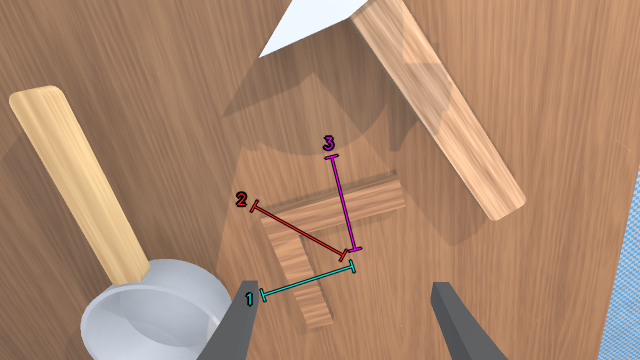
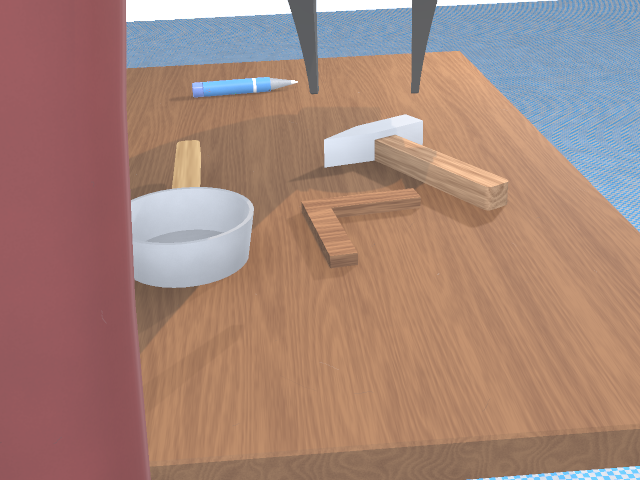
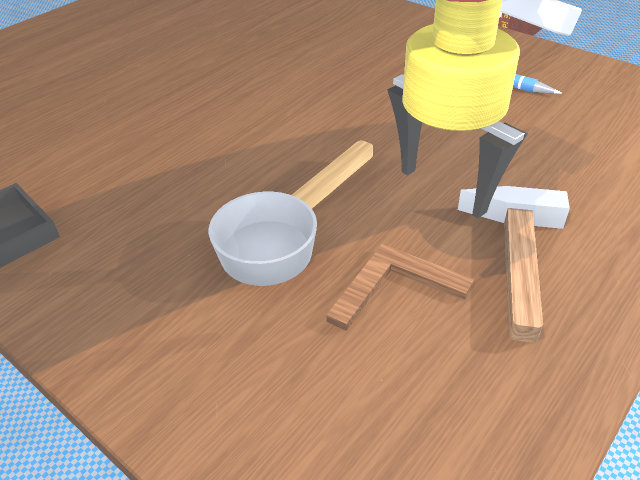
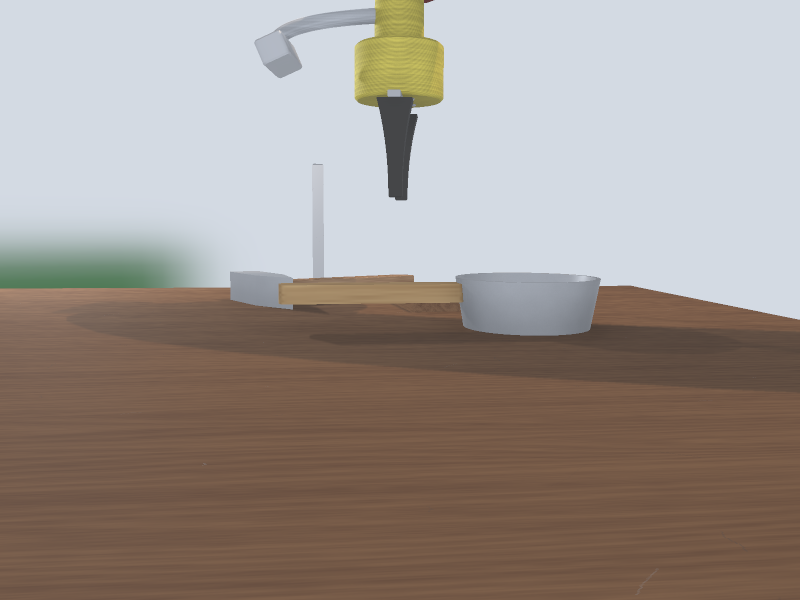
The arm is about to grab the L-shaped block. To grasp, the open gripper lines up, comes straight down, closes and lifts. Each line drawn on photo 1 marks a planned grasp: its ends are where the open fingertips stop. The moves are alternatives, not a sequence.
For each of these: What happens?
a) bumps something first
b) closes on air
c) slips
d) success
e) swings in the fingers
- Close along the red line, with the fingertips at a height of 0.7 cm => d
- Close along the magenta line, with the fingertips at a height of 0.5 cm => d
